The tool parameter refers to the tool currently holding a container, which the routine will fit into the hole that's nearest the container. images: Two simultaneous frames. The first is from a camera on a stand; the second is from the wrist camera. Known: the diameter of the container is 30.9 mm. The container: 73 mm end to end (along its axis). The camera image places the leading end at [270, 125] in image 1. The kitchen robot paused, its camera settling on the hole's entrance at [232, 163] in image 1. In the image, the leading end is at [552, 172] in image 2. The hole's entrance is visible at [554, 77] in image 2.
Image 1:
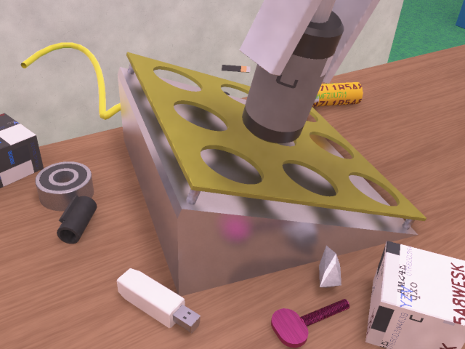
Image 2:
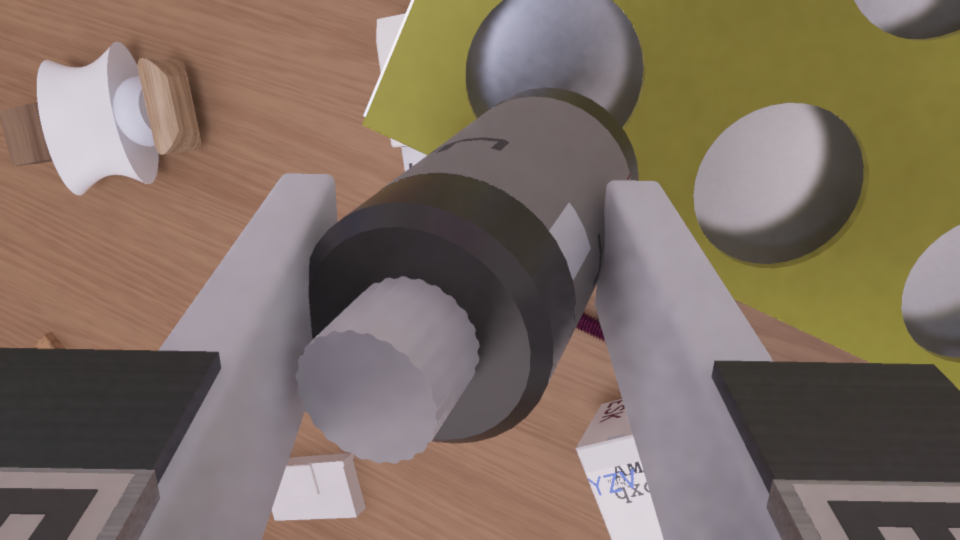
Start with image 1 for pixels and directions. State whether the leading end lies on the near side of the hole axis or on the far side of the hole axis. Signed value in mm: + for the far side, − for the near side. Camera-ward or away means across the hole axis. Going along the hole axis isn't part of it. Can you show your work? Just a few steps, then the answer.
Leading end at [270, 125], hole at [232, 163]
Gap along the axis ≈ 31.7 mm
Pushed straight in, it lands at [245, 176]
Its miss has a component of 5.7 px to the near side
Scale that way ≈ 0.78 px/mm
Offset = 5.7 / 0.78 = 7.3 mm
So: -7.3
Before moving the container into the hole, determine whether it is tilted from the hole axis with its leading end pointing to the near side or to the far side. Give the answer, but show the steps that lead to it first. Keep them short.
If it were straight, the container would be seen about 71° from end-on
It's seen about 54° from end-on
Its tail end leans 71 - 54 = 17° to the near side, so its leading end points to the far side
So: far side
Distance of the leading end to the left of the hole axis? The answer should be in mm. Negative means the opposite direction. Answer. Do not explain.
-9.3
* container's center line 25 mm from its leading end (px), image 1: [285, 84]
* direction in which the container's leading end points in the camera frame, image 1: [-0.22, 0.70, 0.67]
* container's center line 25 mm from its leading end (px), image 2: [510, 223]
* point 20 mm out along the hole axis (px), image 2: [561, 94]
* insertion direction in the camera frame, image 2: [0.03, -0.39, 0.92]
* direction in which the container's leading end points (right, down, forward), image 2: [0.33, -0.41, 0.85]
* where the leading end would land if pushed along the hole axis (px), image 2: [544, 132]
